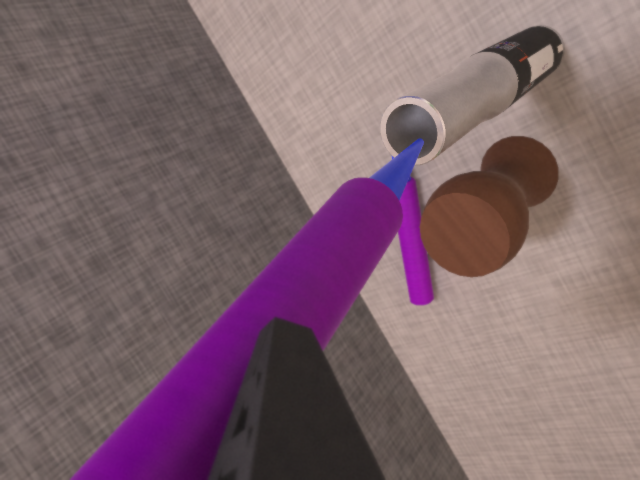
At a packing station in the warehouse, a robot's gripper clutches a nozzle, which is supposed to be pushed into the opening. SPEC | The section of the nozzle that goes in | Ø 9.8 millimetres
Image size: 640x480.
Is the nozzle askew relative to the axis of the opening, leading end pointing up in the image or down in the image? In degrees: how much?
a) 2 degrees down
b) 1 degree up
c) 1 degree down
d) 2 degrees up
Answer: d
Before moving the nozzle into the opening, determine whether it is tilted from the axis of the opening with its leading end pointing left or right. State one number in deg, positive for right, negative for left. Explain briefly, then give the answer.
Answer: Leading end at (420, 142)
50 mm back along its center line: (345, 240)
If it were straight, that would be at (306, 219)
The difference has a component of 38.2 px right
At about 4.86 px/mm, that's 38.2 / 4.86 = 7.9 mm
Its back end leans asin(7.9 / 50) = 9° that way, so its leading end points left
So: -9
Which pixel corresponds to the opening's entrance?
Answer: (410, 131)
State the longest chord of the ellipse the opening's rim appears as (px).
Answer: 56 px
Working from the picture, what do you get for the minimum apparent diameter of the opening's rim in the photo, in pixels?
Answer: 50 px
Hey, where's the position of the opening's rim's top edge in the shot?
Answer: (413, 104)
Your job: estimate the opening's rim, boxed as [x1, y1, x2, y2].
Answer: [385, 104, 437, 158]
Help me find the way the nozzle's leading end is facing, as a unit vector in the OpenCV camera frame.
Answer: [0.42, -0.48, 0.77]
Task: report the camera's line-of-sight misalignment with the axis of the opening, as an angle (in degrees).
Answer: 29 degrees
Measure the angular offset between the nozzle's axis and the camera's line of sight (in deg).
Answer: 25 degrees
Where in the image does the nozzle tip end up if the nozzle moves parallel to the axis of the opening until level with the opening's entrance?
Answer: (431, 134)
